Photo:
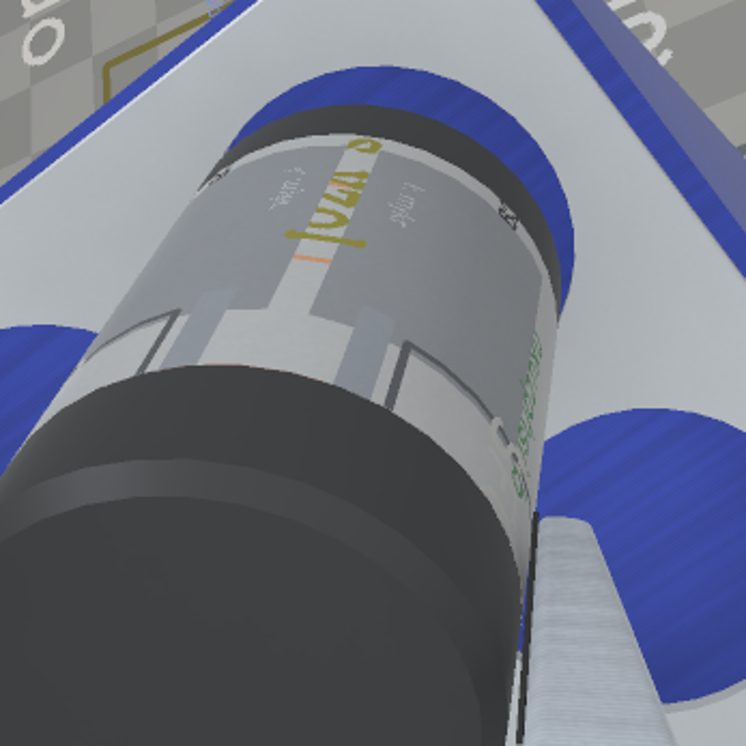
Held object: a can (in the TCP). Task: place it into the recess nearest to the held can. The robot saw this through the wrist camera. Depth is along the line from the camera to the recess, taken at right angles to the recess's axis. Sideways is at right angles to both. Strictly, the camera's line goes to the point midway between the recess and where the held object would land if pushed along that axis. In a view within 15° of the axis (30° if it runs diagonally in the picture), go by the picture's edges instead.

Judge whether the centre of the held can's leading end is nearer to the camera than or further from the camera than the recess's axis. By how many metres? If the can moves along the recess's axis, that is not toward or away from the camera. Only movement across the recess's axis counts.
Further, 0.0004 m
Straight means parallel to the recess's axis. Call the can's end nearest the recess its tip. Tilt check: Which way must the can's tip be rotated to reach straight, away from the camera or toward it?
The tip must be rotated 9° away from the camera.
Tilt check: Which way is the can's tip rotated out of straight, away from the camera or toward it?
The tip is rotated 9° toward the camera.
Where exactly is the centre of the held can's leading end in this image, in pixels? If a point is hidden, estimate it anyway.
[374, 275]
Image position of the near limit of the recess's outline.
[465, 85]
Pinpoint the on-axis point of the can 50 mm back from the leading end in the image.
[286, 510]
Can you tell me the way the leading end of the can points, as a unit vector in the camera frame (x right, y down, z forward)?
[0.04, -0.45, 0.89]
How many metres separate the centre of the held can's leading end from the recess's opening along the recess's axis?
0.0100 m
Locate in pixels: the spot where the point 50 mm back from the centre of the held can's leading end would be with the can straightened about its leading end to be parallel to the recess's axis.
[296, 441]
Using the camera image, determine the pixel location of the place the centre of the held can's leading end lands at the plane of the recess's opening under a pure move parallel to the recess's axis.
[385, 251]
